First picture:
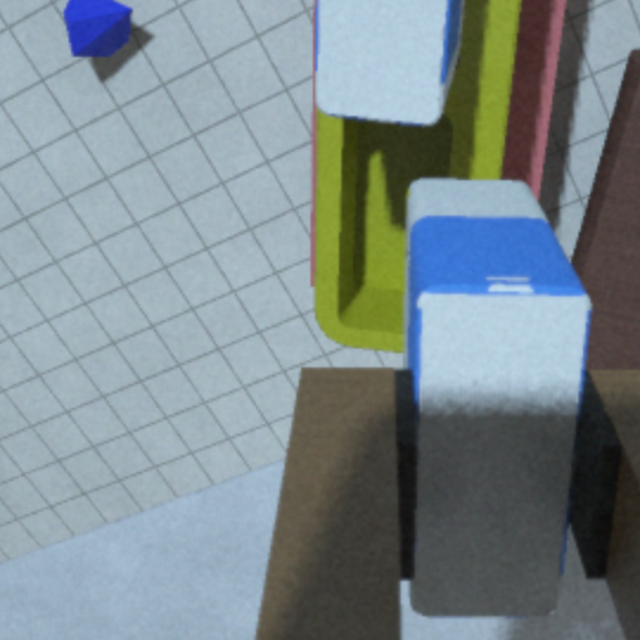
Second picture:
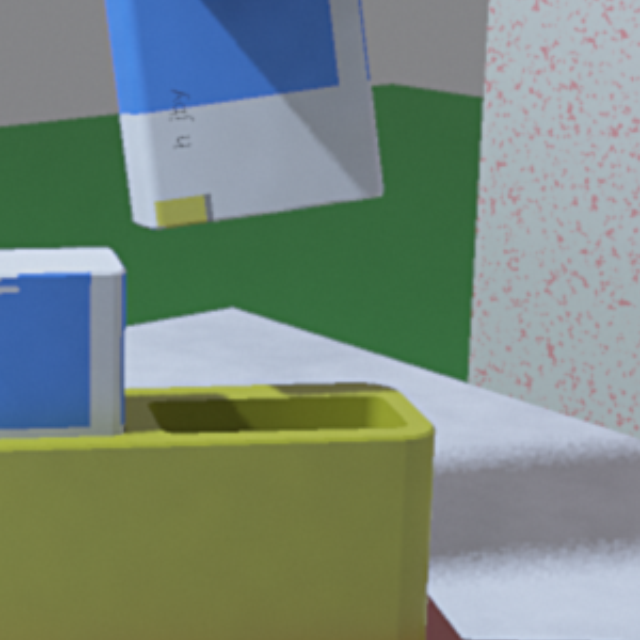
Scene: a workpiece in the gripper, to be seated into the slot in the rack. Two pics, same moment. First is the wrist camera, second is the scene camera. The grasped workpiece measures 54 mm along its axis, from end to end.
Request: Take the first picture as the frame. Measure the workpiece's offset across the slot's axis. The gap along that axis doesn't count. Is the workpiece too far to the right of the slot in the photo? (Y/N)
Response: Y
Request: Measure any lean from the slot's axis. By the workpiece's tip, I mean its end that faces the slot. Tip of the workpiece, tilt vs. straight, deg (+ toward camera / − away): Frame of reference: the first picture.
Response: -8°
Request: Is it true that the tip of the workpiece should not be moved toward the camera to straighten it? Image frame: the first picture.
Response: No
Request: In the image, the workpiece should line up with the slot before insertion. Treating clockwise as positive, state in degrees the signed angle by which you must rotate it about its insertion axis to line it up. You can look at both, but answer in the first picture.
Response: +3°
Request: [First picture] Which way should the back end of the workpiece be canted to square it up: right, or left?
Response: It should be canted left.
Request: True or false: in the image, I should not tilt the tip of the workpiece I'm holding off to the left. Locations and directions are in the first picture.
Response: True
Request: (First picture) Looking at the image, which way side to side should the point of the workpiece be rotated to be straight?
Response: Right
